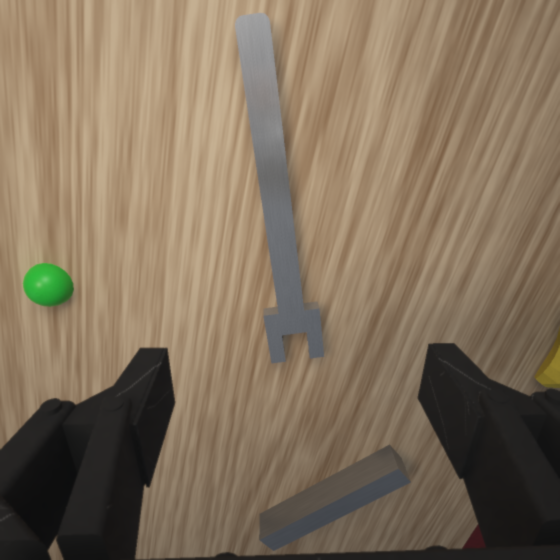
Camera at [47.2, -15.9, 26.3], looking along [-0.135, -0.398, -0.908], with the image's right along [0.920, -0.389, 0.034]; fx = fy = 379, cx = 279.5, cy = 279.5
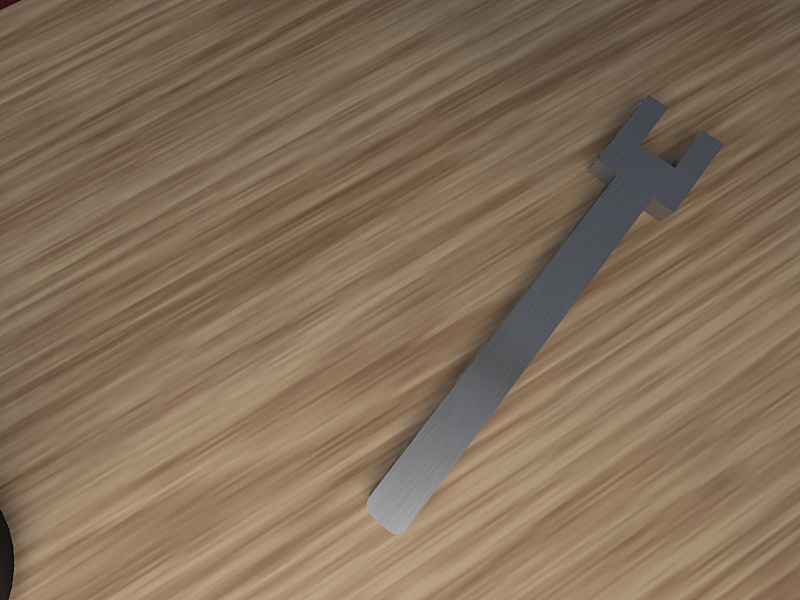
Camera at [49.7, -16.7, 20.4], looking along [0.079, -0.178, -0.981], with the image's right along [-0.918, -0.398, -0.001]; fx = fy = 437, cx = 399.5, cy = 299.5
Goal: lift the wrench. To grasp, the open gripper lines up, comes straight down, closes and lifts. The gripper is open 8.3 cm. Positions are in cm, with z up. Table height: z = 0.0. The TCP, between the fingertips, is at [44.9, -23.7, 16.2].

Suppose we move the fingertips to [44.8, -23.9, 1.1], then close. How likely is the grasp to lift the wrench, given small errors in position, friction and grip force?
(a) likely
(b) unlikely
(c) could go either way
c
